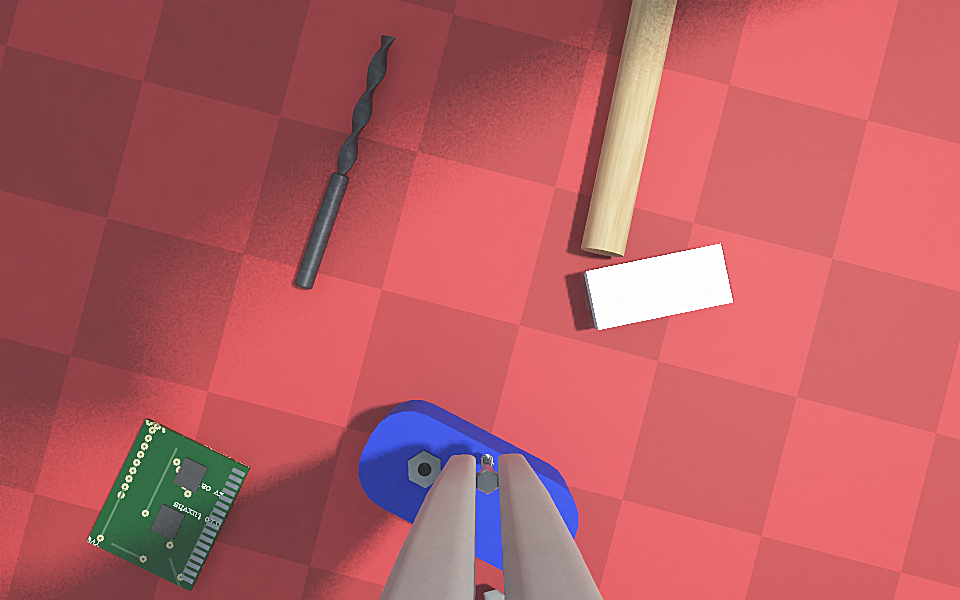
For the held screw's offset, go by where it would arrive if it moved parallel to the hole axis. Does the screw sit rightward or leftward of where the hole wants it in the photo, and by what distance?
Rightward, 15.1 mm
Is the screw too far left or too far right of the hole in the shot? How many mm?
Right, 15.1 mm
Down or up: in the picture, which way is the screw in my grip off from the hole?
up
